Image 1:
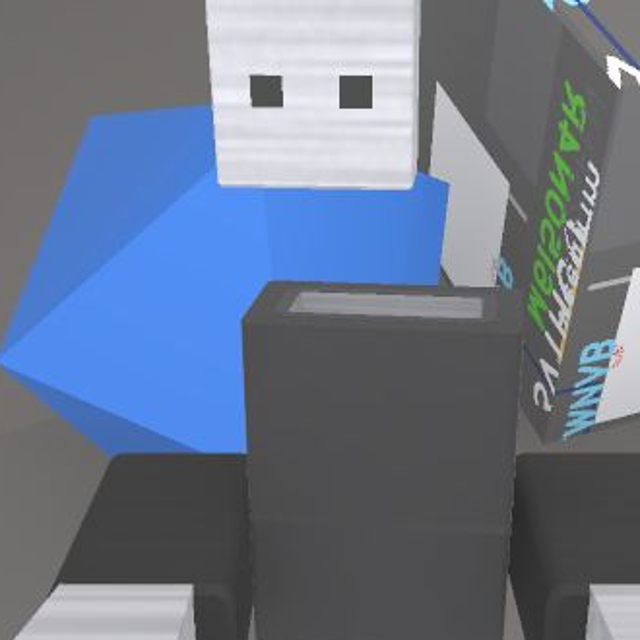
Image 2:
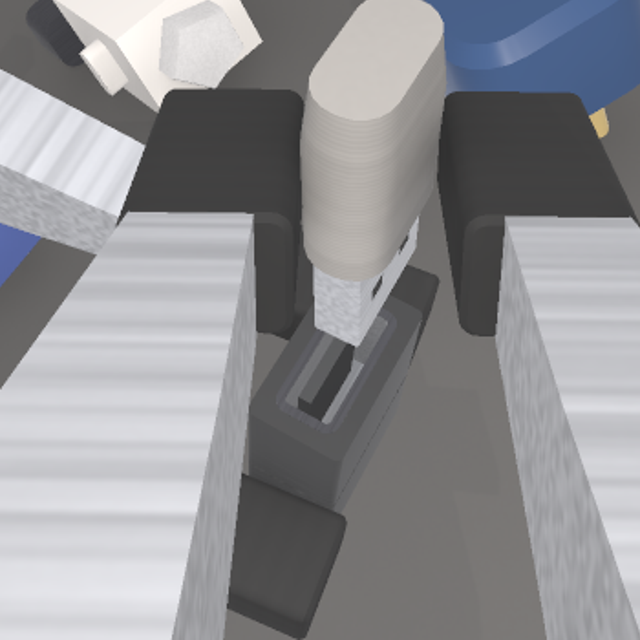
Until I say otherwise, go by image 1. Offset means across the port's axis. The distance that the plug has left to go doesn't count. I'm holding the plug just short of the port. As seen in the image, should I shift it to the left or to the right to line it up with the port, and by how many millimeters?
To the right, 4.4 mm
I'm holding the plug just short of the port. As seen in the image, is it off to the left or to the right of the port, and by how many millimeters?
To the left, 4.4 mm
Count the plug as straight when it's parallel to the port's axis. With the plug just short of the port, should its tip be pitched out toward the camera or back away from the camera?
Out toward the camera
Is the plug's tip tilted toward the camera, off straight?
No.
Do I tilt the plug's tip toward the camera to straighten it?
Yes.
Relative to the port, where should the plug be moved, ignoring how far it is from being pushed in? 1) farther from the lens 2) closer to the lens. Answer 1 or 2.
2
